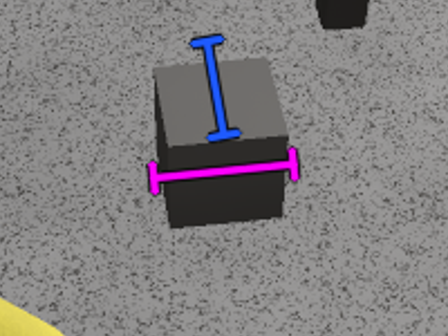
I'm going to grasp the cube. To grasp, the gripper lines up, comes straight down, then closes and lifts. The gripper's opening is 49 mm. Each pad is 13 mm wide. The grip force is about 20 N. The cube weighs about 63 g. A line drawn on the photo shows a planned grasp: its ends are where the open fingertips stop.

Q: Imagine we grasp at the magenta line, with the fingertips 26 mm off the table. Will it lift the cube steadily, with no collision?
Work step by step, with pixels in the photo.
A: Open fingertips: [153, 178] and [293, 164]
Way in: clear.
The fingers overlap it by 16 mm from their tips.
Width at the pads: 40 mm
Once gripped, the pads press on it head-on.
Weight: about 63 g
Center of mass: [218, 142], 19 mm horizontally from the middle of where it's gripped
The pads can hold that.
Answer: Yes.
